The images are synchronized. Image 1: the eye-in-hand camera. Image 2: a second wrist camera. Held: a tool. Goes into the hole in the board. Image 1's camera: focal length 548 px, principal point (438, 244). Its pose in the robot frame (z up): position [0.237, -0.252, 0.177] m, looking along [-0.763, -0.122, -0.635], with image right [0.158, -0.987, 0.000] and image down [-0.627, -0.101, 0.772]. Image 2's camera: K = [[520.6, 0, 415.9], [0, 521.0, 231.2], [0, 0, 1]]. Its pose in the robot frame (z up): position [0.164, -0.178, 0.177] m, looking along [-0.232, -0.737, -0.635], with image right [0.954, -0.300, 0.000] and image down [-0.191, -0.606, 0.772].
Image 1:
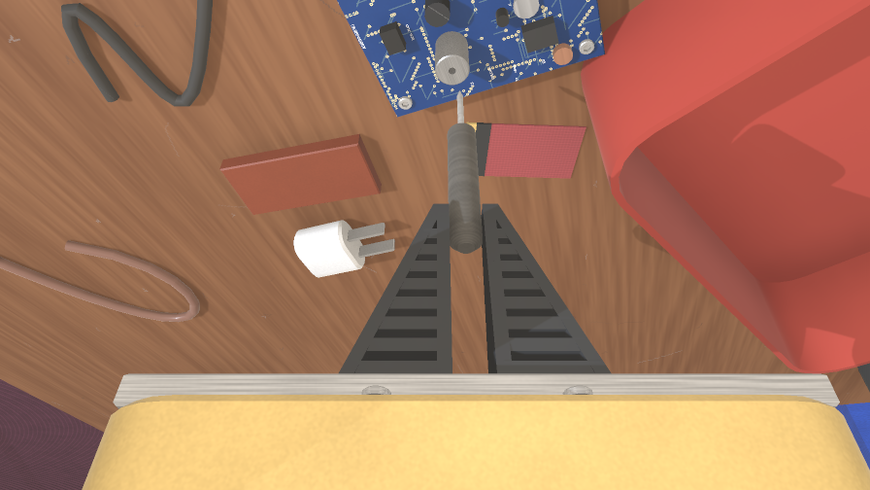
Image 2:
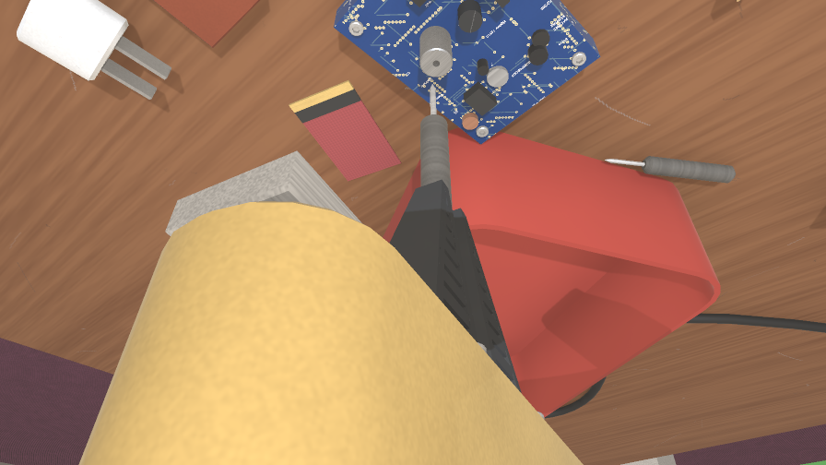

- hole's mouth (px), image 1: (452, 71)
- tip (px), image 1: (459, 91)
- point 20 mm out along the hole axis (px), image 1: (453, 110)
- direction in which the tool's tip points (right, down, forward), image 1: [0.00, -0.77, 0.64]
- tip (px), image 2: (432, 84)
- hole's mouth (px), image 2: (436, 63)
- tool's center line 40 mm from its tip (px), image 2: (435, 171)
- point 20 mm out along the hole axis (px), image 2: (437, 101)
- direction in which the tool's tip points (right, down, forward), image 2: [0.00, -0.77, 0.64]
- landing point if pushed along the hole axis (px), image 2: (432, 72)
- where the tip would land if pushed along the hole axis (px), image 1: (459, 78)
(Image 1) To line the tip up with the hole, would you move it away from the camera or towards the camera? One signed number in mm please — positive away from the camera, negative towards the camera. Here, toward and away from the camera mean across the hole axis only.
-2.7
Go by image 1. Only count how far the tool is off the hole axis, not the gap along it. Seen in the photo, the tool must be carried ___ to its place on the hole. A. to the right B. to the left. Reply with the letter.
B
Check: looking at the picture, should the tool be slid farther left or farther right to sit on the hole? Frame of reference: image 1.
Farther left
